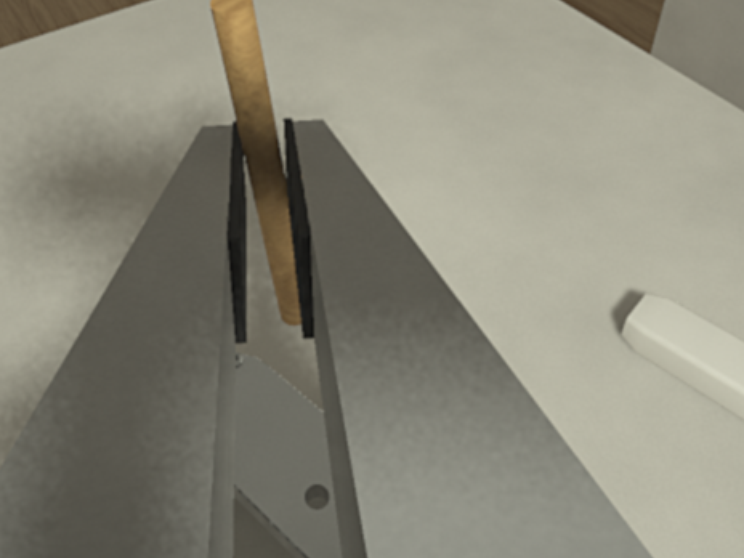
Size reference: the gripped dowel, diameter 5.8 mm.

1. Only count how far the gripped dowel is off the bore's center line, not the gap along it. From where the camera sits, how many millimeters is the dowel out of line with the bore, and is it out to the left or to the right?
1 mm, to the left
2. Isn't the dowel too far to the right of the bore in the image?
No
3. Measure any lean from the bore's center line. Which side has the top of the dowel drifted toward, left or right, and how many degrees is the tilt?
Left, 4°
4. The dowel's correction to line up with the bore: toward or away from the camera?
Toward
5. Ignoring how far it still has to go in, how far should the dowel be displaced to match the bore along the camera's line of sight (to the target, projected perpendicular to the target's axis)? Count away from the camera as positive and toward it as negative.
-2 mm
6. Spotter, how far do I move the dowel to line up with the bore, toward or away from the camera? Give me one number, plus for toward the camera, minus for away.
+2 mm
